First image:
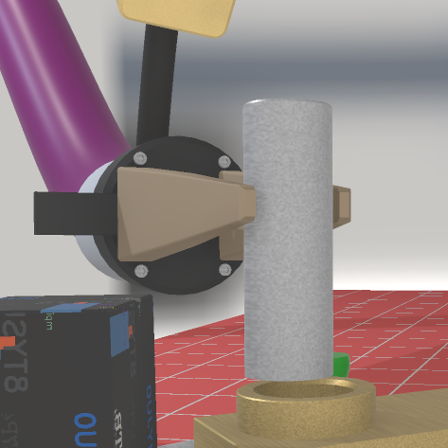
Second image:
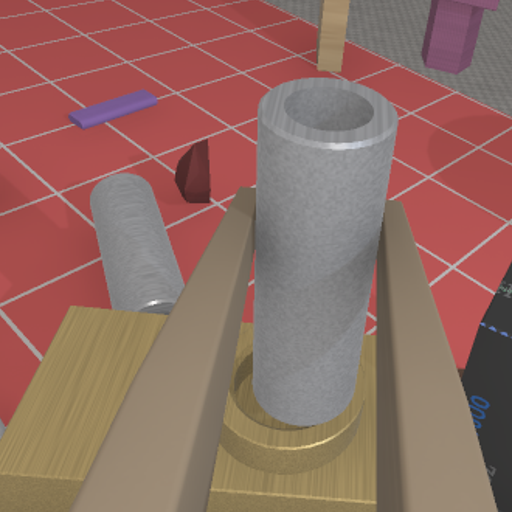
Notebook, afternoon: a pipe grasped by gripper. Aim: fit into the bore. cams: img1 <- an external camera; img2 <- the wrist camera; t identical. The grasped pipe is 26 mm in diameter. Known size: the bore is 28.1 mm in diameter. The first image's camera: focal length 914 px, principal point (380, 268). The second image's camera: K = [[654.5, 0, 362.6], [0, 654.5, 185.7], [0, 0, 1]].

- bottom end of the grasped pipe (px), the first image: (289, 374)
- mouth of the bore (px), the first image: (306, 387)
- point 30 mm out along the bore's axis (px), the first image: (304, 285)
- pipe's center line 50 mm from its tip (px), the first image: (288, 204)
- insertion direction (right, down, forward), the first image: [0.01, 1.00, 0.05]
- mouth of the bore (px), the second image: (288, 378)
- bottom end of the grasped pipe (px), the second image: (304, 380)
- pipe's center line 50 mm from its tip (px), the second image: (318, 229)
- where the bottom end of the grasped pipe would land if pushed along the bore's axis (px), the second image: (303, 390)
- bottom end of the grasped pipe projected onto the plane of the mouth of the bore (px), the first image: (289, 387)
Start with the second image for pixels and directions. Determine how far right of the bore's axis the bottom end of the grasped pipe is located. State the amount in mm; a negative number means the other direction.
4
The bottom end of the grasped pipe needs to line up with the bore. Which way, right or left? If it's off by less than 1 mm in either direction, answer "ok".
left
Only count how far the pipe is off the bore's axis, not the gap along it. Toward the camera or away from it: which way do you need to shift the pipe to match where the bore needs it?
Away
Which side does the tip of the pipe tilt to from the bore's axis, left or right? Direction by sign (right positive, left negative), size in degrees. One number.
1
